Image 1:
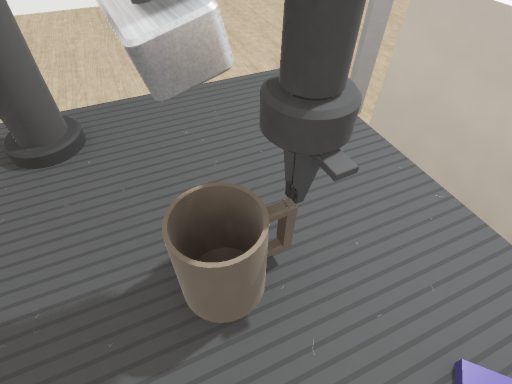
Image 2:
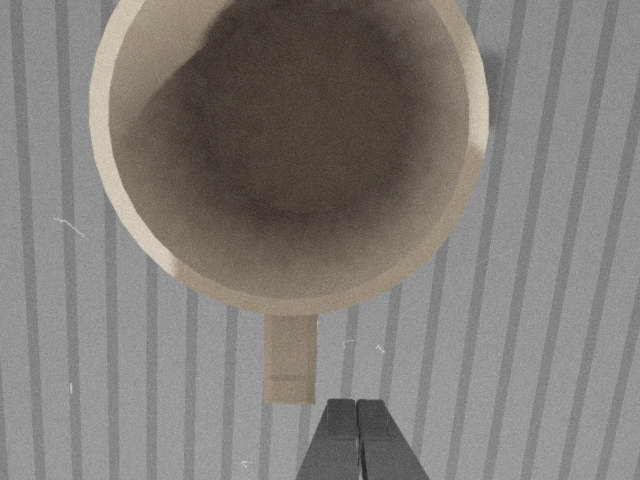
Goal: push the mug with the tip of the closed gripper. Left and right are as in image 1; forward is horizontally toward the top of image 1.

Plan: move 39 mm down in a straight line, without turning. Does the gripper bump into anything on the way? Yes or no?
No
